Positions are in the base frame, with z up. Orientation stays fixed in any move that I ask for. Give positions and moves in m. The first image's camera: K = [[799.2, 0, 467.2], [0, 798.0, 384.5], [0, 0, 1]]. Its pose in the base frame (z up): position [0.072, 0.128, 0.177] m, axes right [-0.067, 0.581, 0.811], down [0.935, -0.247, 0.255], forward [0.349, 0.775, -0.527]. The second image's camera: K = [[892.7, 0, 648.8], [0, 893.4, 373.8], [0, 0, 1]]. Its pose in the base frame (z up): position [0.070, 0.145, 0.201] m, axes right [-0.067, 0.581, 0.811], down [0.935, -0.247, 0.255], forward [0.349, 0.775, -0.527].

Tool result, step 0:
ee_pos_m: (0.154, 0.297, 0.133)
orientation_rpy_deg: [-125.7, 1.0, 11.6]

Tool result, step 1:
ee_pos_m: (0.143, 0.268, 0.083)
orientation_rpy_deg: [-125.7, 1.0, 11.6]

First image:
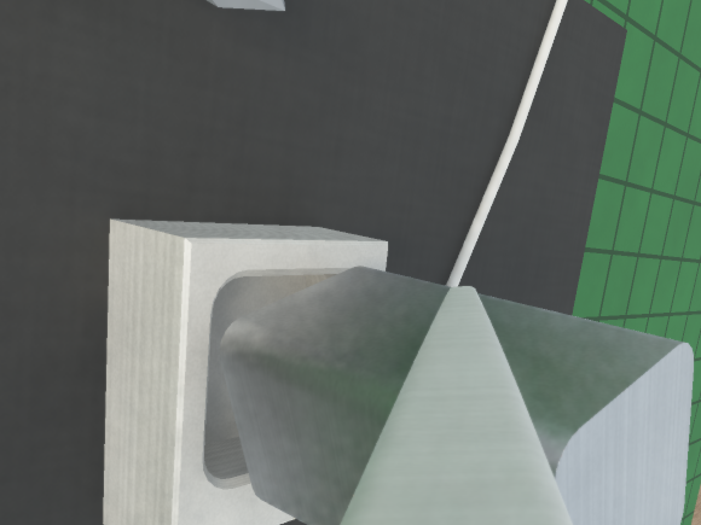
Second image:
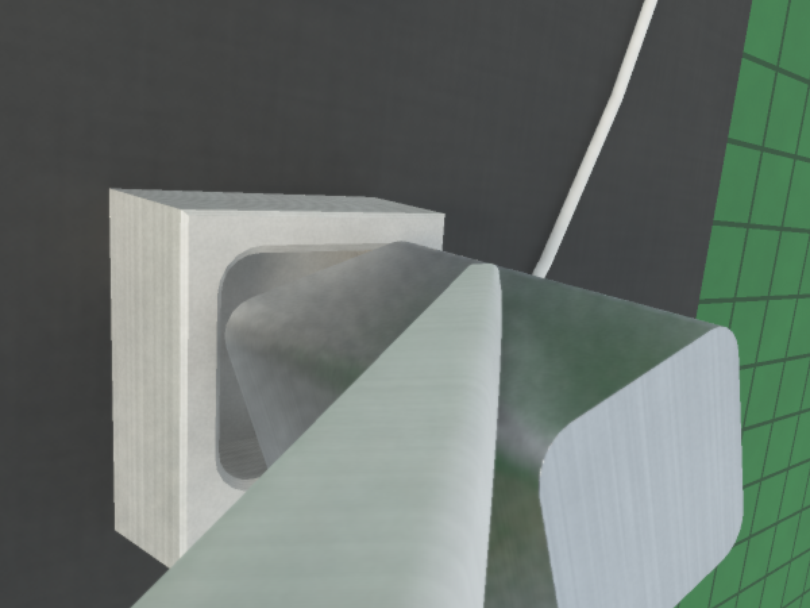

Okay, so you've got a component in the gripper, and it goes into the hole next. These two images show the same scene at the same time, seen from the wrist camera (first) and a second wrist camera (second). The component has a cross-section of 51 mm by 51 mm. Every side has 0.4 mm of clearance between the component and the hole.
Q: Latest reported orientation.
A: [-125.7, 1.0, 11.6]
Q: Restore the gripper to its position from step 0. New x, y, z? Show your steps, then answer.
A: Now at (0.143, 0.268, 0.083)
Move by (0.011, 0.029, 0.050)
x: 0.143 + 0.011 = 0.154
y: 0.268 + 0.029 = 0.297
z: 0.083 + 0.050 = 0.133
Answer: (0.154, 0.297, 0.133)
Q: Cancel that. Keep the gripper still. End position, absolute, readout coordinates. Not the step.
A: (0.143, 0.268, 0.083)
